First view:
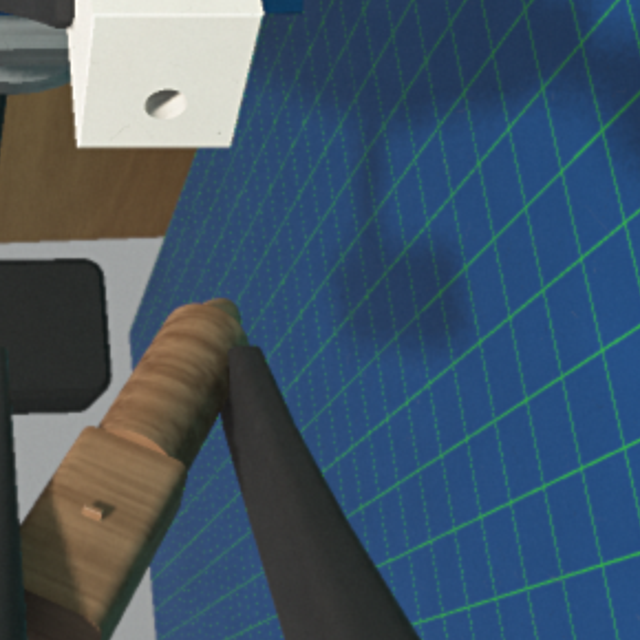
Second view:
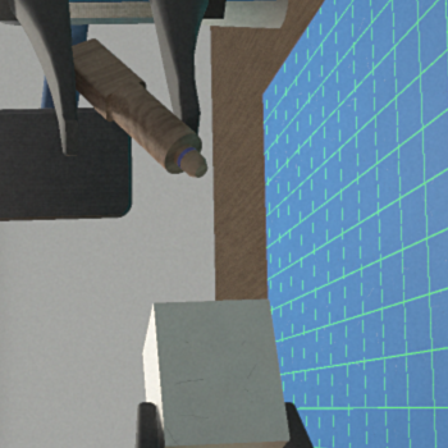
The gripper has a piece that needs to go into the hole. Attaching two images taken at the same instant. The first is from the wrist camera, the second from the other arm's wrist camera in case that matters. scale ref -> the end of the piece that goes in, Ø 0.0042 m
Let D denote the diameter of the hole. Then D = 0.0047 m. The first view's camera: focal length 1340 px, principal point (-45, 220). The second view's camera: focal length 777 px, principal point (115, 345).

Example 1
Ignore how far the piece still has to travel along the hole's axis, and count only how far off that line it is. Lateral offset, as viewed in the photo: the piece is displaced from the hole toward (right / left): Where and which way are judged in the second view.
Right
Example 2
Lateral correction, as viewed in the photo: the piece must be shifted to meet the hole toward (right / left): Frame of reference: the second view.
Left
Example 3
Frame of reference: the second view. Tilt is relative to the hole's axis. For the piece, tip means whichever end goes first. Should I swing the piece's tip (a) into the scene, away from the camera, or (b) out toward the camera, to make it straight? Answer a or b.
a
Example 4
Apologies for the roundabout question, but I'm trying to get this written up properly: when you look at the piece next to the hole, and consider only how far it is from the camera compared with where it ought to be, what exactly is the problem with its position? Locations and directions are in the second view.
It's too far from the camera
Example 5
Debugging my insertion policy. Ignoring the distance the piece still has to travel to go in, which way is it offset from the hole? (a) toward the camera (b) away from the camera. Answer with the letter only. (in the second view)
b
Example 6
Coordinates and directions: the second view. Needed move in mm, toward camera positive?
2.3 mm
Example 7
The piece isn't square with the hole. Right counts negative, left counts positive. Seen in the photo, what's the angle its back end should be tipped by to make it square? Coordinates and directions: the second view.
-31°
